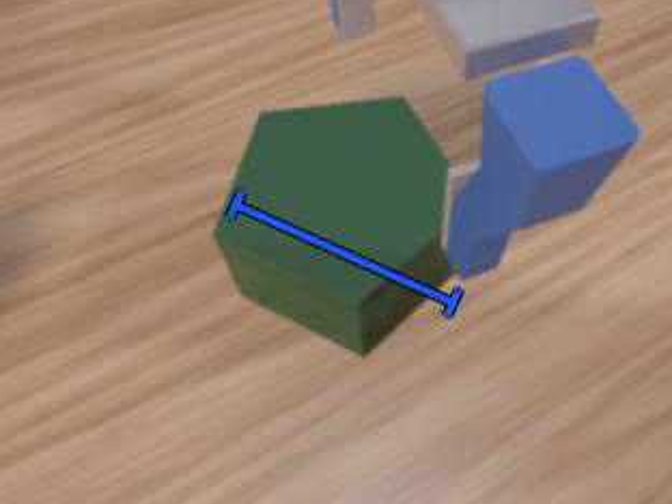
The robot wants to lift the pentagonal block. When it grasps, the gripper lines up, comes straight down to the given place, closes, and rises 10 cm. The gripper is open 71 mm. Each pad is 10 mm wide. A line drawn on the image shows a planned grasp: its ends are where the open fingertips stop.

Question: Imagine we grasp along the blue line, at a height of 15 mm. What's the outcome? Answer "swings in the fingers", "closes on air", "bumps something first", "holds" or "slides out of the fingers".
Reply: holds
